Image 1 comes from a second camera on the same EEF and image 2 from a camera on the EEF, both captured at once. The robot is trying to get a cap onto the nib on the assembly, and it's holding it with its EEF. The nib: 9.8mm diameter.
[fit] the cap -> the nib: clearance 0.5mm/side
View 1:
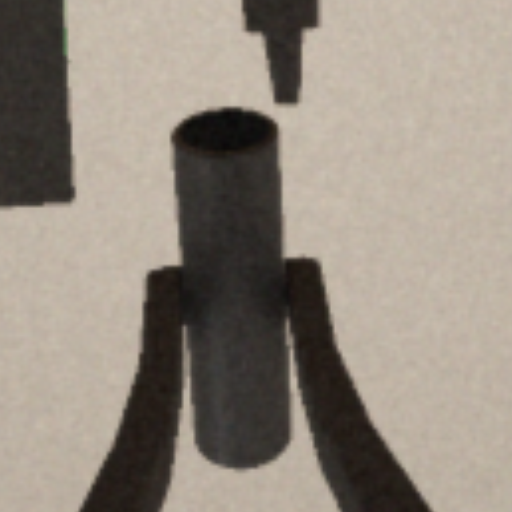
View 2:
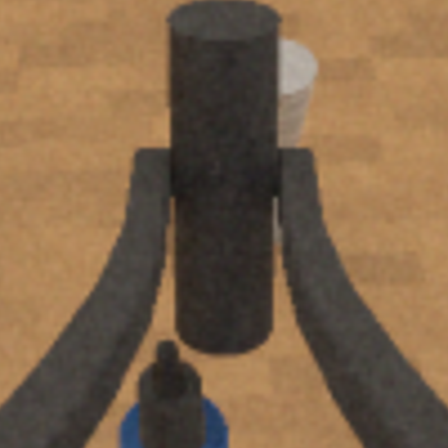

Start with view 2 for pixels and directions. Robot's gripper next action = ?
Tilt the cap's tail end 17.6 degrees nearer to the camera, pivoting on its leading end. Move the cap 7.6 mm to the left and 1.0 mm nearer to the camera. Then push it straight on.
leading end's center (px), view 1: [224, 130]
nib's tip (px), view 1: [287, 103]
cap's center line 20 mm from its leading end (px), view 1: [233, 277]
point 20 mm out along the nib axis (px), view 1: [299, 276]
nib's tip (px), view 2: [166, 348]
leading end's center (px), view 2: [224, 327]
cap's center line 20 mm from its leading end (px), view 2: [224, 194]
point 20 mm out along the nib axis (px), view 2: [159, 252]
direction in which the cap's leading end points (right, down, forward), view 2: [0.00, 0.87, 0.50]
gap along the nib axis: 2.8 mm
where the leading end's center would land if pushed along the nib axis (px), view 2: [224, 339]
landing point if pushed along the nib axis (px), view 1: [223, 106]
